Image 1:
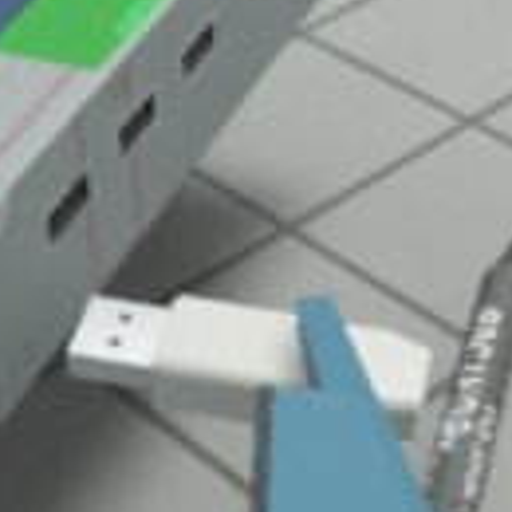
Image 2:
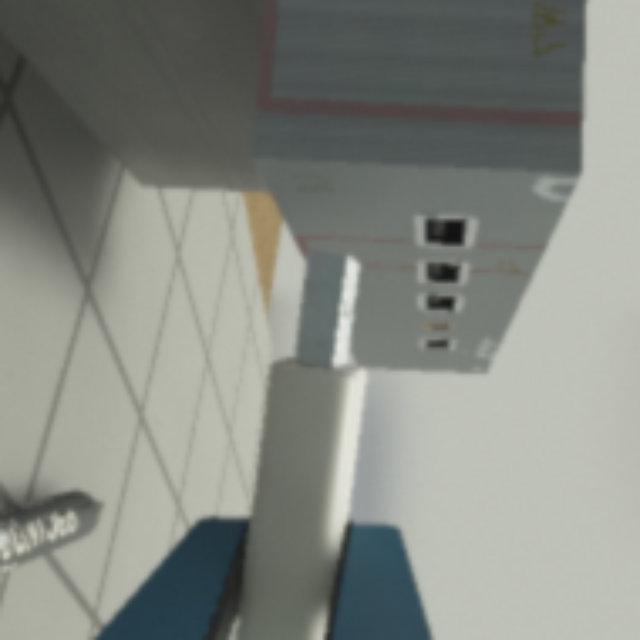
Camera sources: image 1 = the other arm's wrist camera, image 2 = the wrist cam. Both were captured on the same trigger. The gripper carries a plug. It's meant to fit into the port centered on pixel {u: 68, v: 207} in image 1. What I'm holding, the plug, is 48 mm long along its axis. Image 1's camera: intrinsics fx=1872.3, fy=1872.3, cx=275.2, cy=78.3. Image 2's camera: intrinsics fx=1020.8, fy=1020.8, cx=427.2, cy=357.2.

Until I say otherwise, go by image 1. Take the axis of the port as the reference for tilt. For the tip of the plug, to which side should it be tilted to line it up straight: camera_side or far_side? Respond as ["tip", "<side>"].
["tip", "far_side"]

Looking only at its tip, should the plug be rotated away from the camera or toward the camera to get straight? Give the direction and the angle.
Away from the camera, 11°

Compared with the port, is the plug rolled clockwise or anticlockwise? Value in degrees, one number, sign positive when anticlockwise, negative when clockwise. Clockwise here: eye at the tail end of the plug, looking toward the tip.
0

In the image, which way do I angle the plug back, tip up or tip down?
Tip up
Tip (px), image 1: (80, 335)
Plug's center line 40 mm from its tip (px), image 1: (366, 385)
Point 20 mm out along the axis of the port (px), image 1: (198, 235)
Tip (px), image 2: (334, 256)
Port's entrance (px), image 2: (445, 232)
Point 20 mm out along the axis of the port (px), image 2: (437, 394)
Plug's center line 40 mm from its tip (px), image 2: (288, 613)
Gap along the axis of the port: 6.5 mm
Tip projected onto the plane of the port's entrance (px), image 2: (338, 199)
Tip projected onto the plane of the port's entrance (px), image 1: (38, 325)
